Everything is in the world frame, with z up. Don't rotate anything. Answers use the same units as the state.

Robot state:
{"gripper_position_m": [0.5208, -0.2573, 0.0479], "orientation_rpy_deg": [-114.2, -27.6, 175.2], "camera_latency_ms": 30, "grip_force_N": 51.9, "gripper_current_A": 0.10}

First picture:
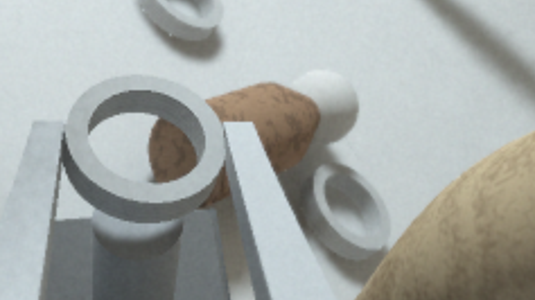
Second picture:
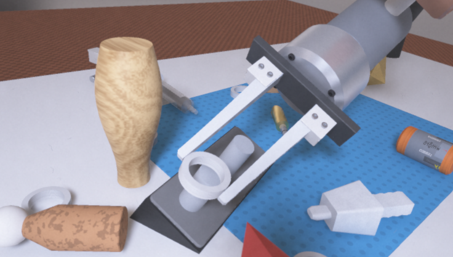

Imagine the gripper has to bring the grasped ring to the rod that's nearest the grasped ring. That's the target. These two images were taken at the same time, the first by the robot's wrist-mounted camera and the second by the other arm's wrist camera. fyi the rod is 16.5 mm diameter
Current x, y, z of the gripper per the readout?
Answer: [0.5208, -0.2573, 0.0479]
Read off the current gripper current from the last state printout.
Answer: 0.10 A
